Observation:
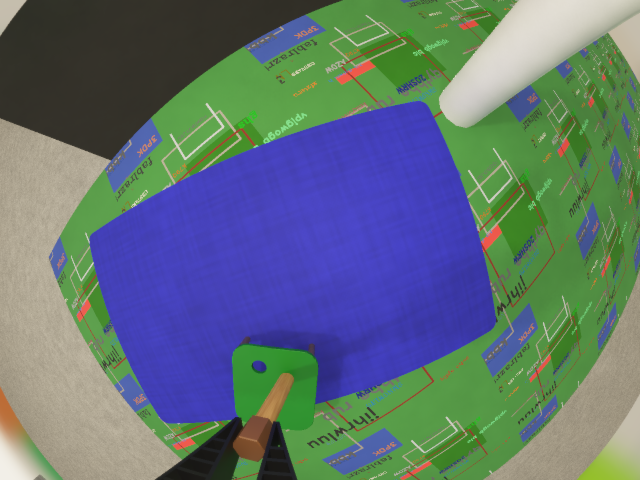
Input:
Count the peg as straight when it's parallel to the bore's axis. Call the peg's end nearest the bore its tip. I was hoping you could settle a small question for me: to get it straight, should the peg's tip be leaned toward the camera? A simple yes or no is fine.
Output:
Yes
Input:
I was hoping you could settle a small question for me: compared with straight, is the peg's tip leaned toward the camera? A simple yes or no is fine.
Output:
No
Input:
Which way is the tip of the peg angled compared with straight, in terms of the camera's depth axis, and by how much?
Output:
Away from the camera, 4.8°
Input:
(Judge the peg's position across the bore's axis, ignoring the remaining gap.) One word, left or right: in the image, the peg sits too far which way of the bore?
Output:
right
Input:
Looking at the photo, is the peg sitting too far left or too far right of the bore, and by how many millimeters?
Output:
Too far right, 20 mm
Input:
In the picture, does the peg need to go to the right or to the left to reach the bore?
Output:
It needs to go to the left.
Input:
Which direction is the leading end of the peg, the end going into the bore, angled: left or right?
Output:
right
